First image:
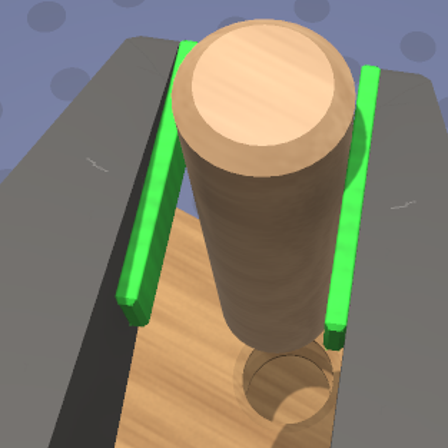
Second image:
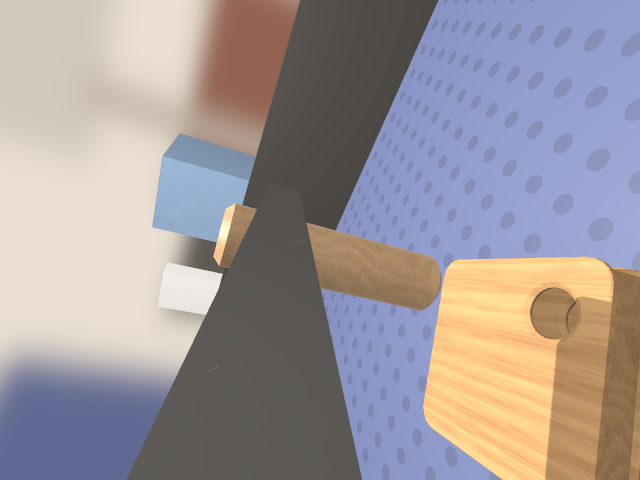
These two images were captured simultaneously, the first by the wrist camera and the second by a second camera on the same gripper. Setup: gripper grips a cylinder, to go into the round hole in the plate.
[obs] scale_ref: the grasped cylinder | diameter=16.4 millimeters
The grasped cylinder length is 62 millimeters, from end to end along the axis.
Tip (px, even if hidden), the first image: [278, 301]
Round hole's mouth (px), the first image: [288, 376]
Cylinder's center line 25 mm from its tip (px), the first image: [274, 238]
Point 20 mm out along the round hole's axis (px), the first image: [287, 349]
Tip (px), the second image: [428, 284]
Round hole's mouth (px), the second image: [549, 312]
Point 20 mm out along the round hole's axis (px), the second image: [502, 300]
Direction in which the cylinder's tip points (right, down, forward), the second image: [0.93, 0.24, 0.26]
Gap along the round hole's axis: 47 mm
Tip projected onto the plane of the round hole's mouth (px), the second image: [546, 312]
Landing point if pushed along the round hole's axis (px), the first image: [282, 374]
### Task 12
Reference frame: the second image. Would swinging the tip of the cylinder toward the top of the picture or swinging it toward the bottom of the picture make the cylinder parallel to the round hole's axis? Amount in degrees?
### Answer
0°
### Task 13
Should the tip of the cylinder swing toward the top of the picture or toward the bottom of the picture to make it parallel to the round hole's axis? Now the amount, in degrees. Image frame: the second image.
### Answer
0°
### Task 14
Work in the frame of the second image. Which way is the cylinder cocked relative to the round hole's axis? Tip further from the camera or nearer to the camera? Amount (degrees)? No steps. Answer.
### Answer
1° nearer
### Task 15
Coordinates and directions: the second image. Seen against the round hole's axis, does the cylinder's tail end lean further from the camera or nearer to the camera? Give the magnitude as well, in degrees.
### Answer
1° further
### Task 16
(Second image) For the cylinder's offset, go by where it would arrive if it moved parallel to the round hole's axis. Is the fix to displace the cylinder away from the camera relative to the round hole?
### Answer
No
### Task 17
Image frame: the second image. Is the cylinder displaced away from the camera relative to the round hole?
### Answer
Yes
